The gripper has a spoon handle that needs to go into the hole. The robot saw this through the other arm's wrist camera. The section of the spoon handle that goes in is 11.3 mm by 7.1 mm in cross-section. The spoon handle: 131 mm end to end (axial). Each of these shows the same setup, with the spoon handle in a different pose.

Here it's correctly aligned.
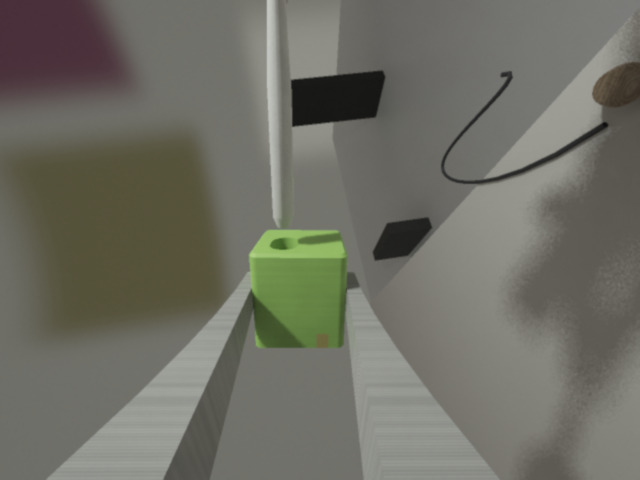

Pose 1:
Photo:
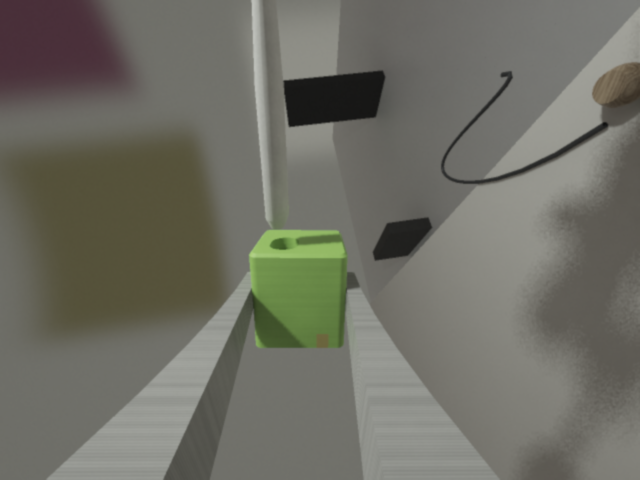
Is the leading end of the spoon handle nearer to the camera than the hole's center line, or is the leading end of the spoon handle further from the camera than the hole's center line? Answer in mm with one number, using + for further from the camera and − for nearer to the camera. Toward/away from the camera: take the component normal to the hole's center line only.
0.5
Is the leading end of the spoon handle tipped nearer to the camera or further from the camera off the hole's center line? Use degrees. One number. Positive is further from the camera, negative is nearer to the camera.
8
